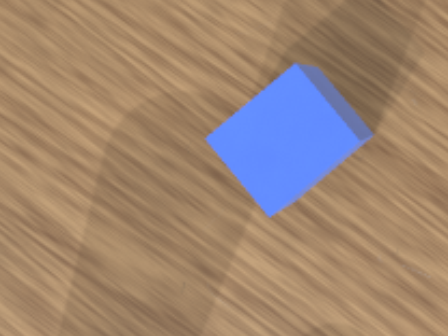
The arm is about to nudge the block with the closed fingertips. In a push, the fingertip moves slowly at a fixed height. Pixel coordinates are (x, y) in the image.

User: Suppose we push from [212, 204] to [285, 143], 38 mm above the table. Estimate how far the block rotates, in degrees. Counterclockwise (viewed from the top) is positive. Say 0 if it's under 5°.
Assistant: 0
